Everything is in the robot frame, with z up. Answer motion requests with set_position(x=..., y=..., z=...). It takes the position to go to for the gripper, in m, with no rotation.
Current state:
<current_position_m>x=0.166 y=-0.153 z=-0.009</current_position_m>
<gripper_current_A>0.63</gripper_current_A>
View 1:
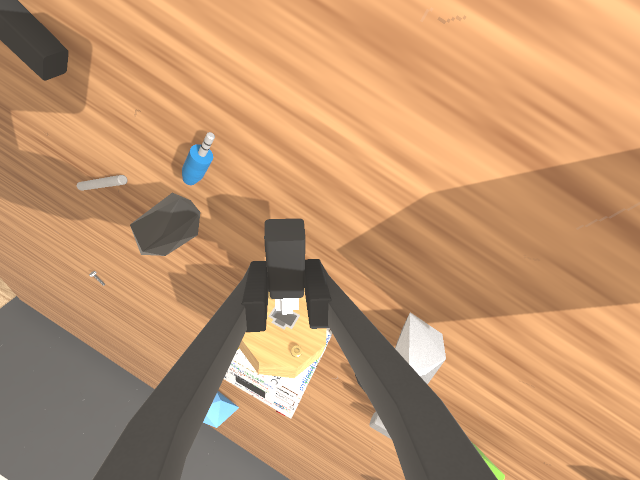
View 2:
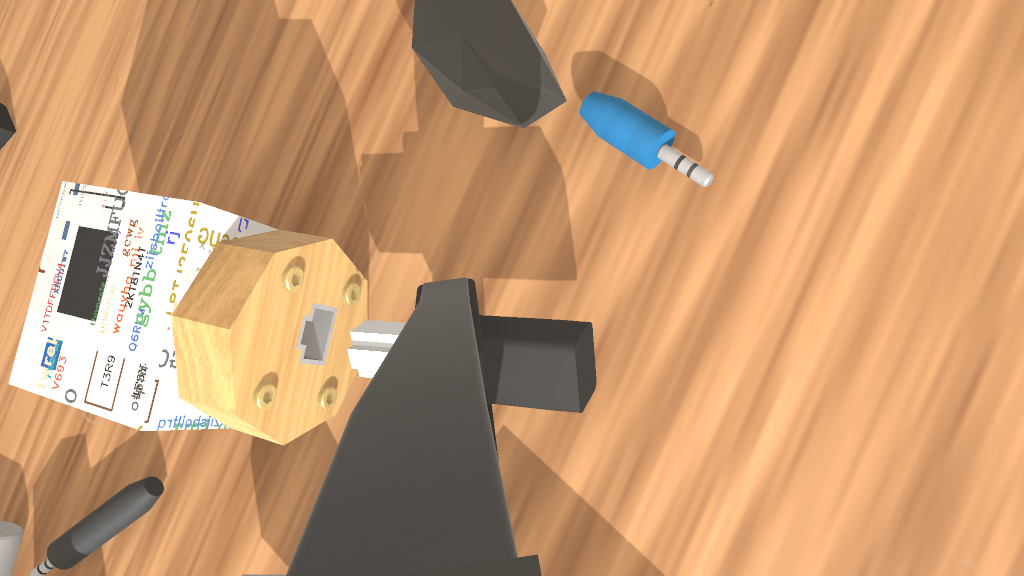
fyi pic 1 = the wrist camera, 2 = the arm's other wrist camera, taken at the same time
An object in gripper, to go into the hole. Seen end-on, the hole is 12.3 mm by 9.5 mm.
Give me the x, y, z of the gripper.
x=0.166 y=-0.153 z=-0.009
